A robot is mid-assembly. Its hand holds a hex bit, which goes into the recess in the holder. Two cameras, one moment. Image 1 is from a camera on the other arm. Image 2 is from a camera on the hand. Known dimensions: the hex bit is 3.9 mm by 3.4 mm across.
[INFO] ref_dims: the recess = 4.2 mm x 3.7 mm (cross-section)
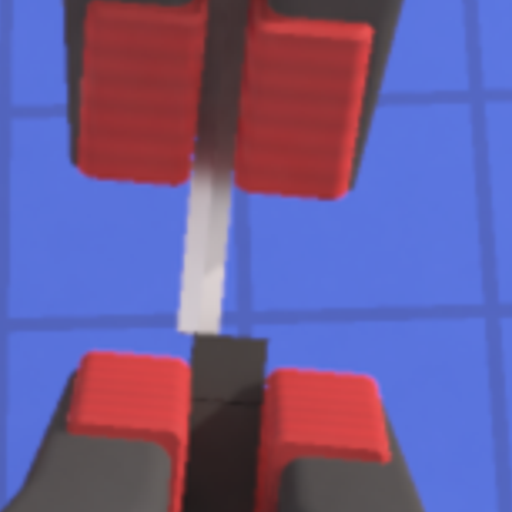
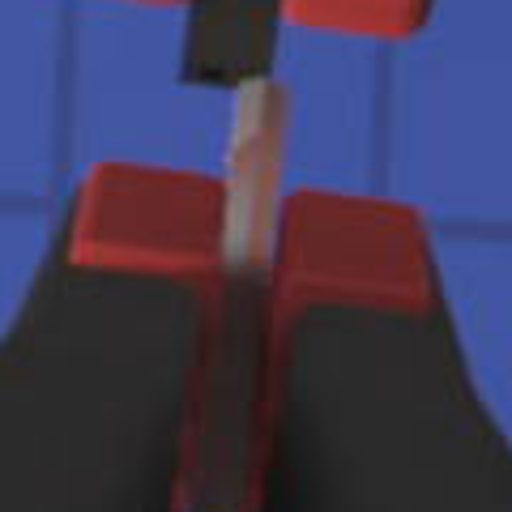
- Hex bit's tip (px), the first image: (197, 334)
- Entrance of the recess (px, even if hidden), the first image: (228, 348)
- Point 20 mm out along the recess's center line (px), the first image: (247, 128)
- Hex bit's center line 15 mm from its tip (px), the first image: (214, 154)
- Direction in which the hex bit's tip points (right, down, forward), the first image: [-0.08, 0.98, 0.20]
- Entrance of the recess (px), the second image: (224, 76)
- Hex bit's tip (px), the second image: (262, 92)
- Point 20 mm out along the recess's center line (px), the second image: (184, 359)
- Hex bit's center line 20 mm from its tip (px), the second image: (234, 330)
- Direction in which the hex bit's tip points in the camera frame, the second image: [0.11, -0.82, 0.56]
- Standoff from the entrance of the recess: 1 mm
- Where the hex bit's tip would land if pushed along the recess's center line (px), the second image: (263, 80)
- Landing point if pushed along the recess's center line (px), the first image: (196, 343)
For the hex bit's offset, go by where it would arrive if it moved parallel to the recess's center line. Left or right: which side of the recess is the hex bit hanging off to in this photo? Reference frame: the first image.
left
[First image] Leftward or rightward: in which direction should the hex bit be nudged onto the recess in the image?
Rightward
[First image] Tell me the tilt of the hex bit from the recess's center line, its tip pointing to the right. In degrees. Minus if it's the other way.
0
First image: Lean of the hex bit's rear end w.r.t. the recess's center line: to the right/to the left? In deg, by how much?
0 deg
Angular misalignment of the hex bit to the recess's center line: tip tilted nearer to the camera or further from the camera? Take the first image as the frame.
Further
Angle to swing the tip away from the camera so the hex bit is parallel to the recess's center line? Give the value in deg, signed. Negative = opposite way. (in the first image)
-24
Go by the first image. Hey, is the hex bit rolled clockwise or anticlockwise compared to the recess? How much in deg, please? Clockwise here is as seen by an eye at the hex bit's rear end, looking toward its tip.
Unclear from this view: somewhere between 17 deg clockwise and 17 deg anticlockwise. A closer look or another angle would help.
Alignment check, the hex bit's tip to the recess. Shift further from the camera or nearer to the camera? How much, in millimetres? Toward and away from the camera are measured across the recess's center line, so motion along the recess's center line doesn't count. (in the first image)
0 mm
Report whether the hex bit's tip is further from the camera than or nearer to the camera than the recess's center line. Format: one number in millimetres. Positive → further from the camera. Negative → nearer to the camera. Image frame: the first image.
0
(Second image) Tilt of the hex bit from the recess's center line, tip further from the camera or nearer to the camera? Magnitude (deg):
24 deg further
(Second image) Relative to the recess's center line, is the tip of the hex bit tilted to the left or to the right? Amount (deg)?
1 deg left
